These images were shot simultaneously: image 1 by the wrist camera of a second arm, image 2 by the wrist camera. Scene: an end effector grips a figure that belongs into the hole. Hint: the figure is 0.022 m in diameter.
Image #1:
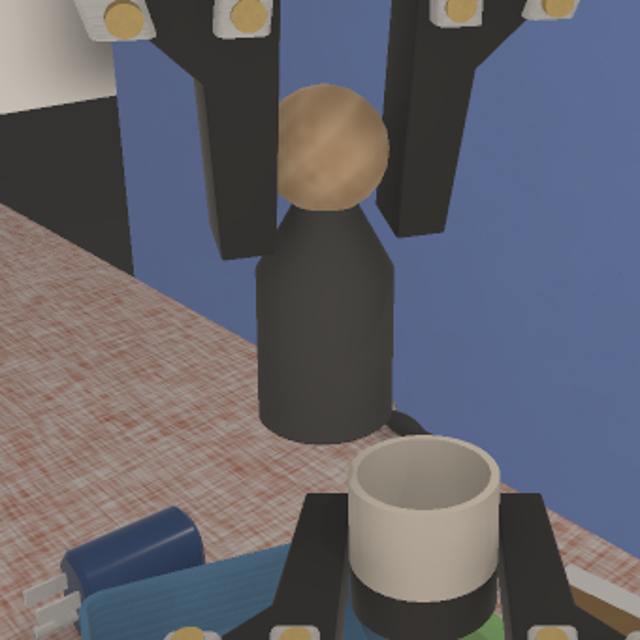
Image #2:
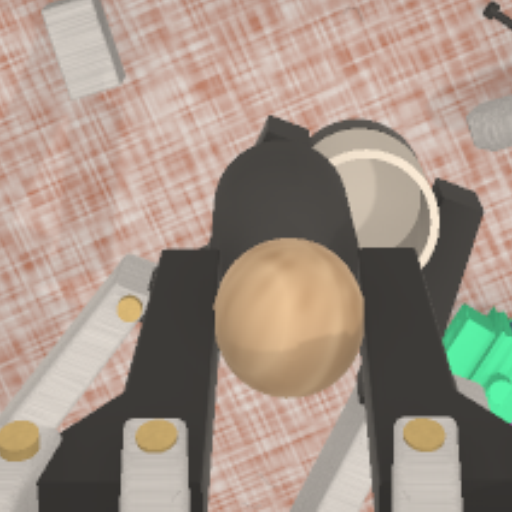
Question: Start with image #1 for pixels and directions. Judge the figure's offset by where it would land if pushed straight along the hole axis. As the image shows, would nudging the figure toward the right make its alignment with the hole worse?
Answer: No

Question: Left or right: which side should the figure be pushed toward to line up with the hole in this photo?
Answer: right

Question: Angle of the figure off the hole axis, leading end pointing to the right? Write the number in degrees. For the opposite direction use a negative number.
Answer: -1

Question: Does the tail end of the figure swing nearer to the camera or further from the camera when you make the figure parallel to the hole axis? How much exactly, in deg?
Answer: further, 1 degree

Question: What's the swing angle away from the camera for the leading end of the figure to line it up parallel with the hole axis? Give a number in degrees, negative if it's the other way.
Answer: -1
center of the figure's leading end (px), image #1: (325, 412)
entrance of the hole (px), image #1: (423, 472)
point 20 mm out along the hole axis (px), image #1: (423, 362)
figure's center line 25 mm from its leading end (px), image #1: (325, 270)
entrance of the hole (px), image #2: (365, 222)
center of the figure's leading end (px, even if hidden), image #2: (280, 204)
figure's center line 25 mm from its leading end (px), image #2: (284, 260)
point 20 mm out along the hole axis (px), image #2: (375, 261)
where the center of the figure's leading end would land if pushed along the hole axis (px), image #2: (279, 186)
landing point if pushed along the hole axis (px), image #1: (327, 470)

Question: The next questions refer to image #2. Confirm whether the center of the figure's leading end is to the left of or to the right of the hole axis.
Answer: left

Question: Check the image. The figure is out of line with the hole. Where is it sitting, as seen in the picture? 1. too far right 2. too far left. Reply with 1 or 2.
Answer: 2
